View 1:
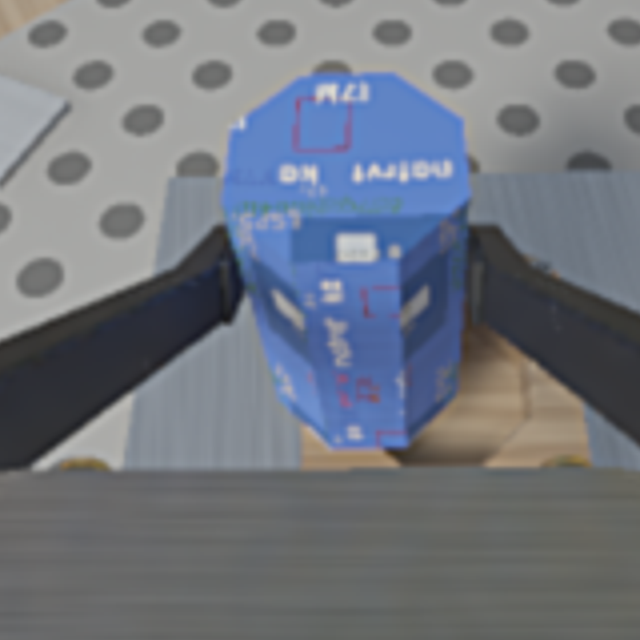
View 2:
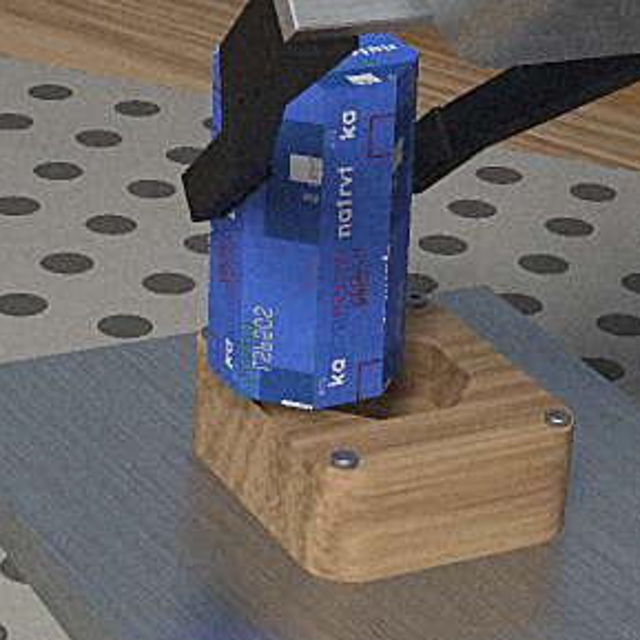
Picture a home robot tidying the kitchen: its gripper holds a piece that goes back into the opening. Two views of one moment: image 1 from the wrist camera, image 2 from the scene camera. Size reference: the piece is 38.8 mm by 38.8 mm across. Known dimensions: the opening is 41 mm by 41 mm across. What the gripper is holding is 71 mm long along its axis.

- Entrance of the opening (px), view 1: [438, 375]
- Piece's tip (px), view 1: [367, 365]
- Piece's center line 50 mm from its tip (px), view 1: [353, 234]
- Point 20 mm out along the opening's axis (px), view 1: [442, 331]
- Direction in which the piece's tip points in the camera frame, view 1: [0.05, 0.58, 0.82]
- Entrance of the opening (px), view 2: [370, 370]
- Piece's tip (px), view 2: [305, 363]
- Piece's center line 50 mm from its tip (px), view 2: [313, 146]
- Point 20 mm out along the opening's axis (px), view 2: [377, 286]
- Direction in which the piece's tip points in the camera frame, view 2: [-0.06, 0.93, 0.37]
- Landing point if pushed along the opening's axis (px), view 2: [304, 381]
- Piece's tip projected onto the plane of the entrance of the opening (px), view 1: [367, 373]
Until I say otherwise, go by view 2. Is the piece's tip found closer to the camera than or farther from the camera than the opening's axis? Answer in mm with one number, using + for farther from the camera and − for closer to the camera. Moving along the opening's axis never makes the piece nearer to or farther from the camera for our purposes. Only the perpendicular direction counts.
-7
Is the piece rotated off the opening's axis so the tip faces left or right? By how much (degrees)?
Right, 1°
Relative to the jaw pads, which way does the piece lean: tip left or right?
Right
